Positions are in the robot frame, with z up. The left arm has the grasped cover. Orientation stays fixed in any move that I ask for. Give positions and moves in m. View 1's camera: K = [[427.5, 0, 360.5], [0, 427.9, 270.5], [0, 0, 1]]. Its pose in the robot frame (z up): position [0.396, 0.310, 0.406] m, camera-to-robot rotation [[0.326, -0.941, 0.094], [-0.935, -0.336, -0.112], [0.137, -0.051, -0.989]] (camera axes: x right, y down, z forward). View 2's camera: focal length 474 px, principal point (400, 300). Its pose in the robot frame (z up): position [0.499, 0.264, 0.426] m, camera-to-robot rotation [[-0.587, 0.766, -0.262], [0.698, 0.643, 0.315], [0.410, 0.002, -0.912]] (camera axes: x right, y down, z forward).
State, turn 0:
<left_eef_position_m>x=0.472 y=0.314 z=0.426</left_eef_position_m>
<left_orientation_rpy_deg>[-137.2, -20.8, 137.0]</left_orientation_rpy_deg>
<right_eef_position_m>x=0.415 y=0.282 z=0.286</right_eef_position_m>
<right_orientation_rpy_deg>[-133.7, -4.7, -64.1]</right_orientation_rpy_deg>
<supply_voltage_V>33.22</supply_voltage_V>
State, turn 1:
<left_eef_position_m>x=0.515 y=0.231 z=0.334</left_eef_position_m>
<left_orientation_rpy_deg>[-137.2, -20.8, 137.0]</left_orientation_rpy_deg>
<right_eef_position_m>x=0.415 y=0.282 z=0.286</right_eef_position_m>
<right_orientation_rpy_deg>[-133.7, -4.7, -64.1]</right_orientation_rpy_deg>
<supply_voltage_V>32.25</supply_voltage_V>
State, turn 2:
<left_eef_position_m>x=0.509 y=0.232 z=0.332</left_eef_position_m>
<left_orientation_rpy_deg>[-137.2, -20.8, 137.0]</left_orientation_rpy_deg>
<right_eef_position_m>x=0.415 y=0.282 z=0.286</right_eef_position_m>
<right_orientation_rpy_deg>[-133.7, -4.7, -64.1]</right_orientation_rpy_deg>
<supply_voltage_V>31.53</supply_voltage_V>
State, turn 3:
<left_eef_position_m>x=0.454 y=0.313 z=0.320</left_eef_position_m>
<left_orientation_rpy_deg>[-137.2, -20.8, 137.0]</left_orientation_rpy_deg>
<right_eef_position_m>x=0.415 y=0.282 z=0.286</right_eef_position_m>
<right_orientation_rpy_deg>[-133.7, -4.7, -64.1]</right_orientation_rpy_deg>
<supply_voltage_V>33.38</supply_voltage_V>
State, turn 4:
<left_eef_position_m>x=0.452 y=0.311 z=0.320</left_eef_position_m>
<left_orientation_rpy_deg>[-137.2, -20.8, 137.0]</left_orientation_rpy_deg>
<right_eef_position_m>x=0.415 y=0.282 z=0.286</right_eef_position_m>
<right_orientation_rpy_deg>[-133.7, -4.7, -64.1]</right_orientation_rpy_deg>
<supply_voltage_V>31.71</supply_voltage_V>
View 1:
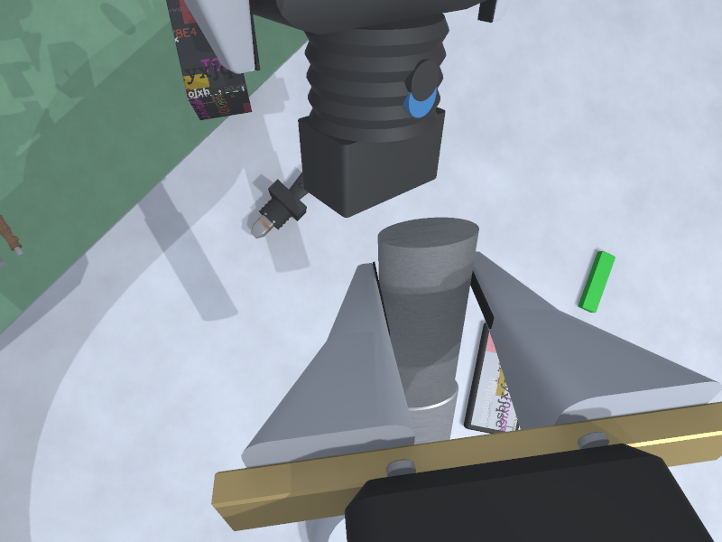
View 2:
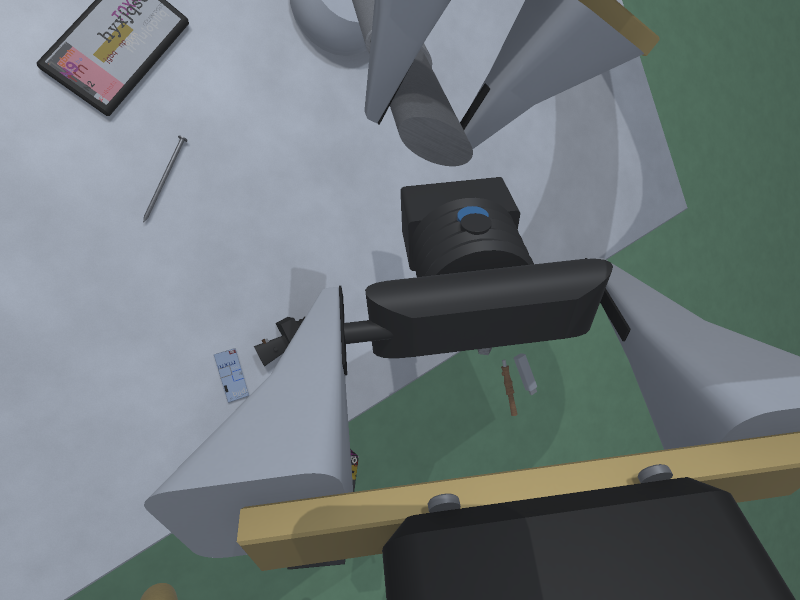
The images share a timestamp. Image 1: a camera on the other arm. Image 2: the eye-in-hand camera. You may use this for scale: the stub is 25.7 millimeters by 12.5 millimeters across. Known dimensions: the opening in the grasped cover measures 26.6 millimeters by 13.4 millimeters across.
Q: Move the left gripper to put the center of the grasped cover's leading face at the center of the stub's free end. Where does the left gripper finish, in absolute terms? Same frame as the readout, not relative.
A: x=0.444 y=0.294 z=0.326
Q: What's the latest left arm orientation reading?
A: [-137.2, -20.8, 137.0]
